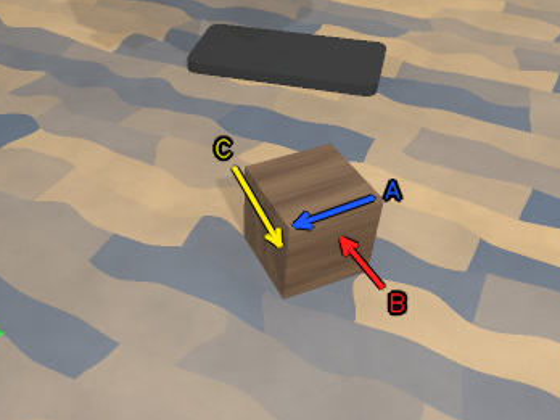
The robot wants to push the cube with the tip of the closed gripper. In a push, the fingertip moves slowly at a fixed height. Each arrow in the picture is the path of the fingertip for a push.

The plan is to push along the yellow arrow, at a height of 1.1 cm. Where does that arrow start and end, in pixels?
From [234, 168] to [279, 244]

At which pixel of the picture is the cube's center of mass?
[307, 219]

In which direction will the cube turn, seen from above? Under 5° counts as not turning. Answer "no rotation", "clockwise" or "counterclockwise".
counterclockwise
